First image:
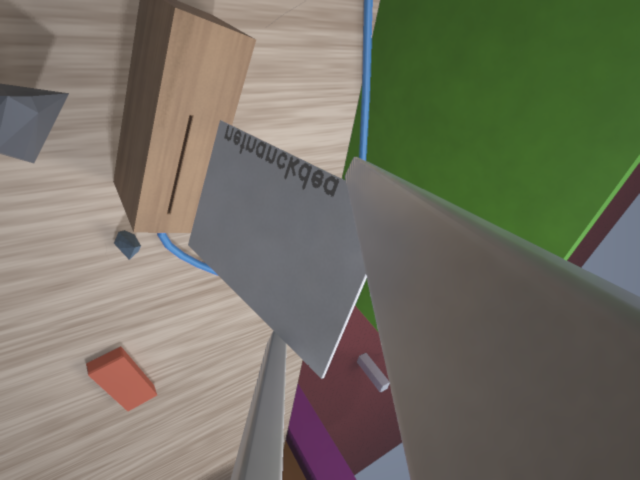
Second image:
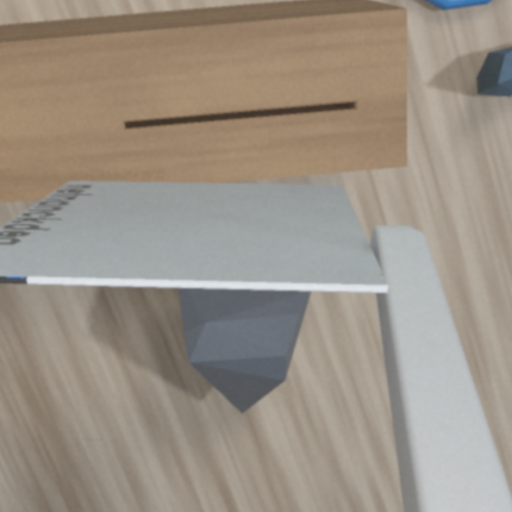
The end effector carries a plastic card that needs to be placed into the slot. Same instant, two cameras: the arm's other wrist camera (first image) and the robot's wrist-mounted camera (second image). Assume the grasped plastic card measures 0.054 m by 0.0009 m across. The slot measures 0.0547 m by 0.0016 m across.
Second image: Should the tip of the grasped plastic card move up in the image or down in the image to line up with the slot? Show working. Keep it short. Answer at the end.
Leading end at (204, 185), slot at (240, 115)
Gap along the axis ≈ 42.7 mm
Pushed straight in, it lands at (187, 144)
Its miss has a component of 27.7 px down in the image
Scale that way ≈ 4.22 px/mm
Offset = 27.7 / 4.22 = 6.6 mm
=> up
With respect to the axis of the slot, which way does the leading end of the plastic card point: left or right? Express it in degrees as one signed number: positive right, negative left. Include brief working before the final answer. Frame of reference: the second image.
Leading end at (204, 185)
50 mm back along its center line: (181, 229)
If it were straight, that would be at (235, 260)
The difference has a component of 53.5 px left
At about 6.58 px/mm, that's 53.5 / 6.58 = 8.1 mm
Its rear end leans asin(8.1 / 50) = 9° that way, so its leading end points right
=> +9
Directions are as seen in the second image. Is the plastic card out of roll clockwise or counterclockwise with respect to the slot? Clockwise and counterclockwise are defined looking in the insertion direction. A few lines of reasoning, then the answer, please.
Across its leading end, its midline runs from (77, 183) to (335, 187)
Matched to the slot, that would run from (77, 192) to (335, 177)
So it's rolled about 4° clockwise
=> clockwise
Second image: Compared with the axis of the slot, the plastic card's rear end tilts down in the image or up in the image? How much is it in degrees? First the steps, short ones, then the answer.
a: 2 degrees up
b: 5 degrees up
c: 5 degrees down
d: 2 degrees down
Leading end at (204, 185)
50 mm back along its center line: (181, 229)
If it were straight, that would be at (235, 260)
The difference has a component of 29.7 px up in the image
At about 6.34 px/mm, that's 29.7 / 6.34 = 4.7 mm
Its rear end leans asin(4.7 / 50) = 5° that way, so its leading end points down in the image
=> b
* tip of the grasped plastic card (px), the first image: (203, 185)
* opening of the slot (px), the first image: (179, 167)
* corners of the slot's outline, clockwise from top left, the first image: (189, 116), (192, 117), (170, 212), (167, 212)
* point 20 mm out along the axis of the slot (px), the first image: (192, 187)
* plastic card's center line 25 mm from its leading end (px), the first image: (236, 209)
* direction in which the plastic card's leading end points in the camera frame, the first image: [-0.66, -0.44, 0.61]
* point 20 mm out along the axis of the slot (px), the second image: (252, 130)
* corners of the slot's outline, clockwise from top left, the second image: (127, 122), (352, 102), (352, 109), (128, 128)
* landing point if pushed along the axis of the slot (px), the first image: (173, 142)
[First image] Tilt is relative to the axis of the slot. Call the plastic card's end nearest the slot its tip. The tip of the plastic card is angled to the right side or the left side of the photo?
It is angled to the left side.
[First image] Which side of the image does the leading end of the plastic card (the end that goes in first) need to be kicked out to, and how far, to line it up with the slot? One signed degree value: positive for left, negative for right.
-9°
